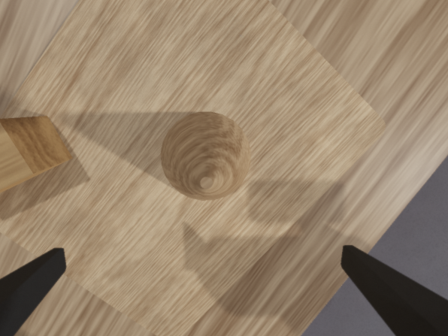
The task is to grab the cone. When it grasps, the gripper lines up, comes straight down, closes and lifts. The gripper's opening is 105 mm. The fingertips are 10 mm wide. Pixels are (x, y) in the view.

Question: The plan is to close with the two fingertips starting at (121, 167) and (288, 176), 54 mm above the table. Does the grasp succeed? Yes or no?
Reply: Yes
